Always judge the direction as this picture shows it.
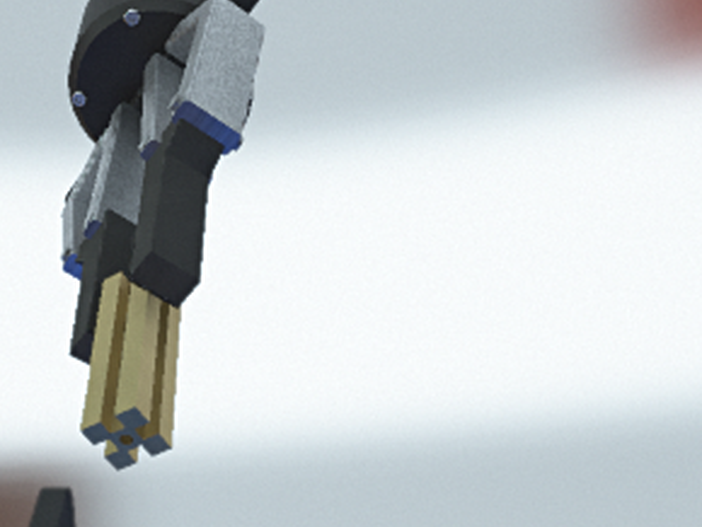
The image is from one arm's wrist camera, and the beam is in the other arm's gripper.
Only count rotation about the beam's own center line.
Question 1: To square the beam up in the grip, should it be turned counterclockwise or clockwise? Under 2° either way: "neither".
Counterclockwise
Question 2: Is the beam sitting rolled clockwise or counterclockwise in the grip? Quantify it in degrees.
24.1° clockwise
